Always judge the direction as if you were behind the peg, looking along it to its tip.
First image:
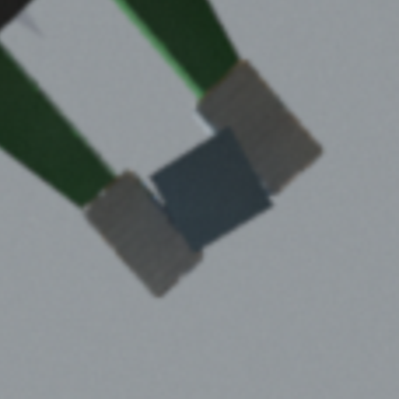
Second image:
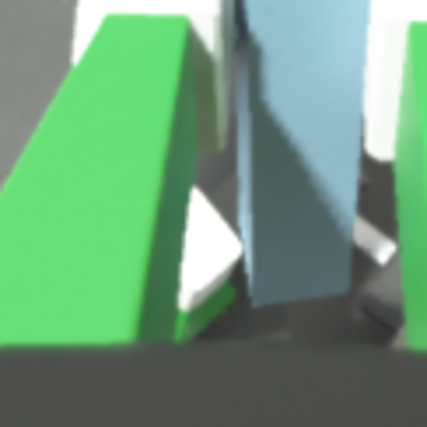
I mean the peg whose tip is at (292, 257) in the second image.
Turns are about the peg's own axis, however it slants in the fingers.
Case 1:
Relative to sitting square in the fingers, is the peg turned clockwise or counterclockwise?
counterclockwise
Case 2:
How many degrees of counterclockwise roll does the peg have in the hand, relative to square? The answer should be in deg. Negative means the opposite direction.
11
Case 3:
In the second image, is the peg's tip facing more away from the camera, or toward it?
away
